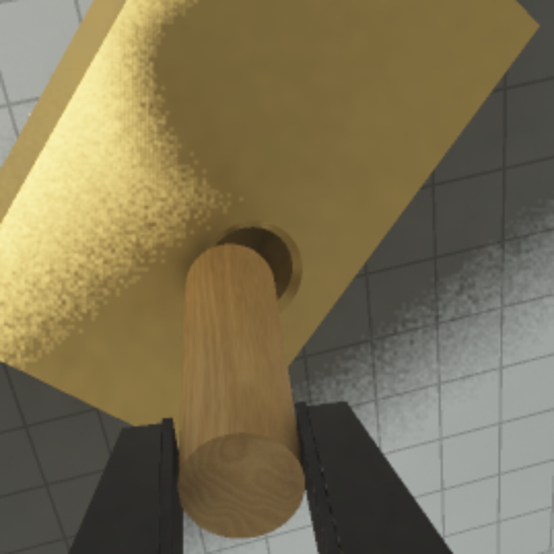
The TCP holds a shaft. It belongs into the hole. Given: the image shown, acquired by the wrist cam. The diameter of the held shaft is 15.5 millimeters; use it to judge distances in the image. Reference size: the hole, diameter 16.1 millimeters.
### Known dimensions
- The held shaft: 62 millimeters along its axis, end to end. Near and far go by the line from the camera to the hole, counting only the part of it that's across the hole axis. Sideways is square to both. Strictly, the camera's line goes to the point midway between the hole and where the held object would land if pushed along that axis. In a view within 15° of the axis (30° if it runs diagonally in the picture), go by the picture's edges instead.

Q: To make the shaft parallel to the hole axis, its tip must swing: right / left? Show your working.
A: Tip at [230, 287]
50 mm back along its center line: [238, 436]
If it were straight, that would be at [311, 429]
The difference has a component of 64.8 px left
At about 7.57 px/mm, that's 64.8 / 7.57 = 8.6 mm
Its back end leans asin(8.6 / 50) = 10° that way, so its tip points right
So: left

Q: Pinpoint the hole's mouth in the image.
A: [251, 274]

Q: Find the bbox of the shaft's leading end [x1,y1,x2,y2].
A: [185, 244, 274, 328]

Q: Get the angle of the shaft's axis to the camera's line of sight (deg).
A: 22°

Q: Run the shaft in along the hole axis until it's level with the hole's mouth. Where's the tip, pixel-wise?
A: [226, 280]

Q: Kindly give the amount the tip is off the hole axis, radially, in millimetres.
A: 4.6 mm
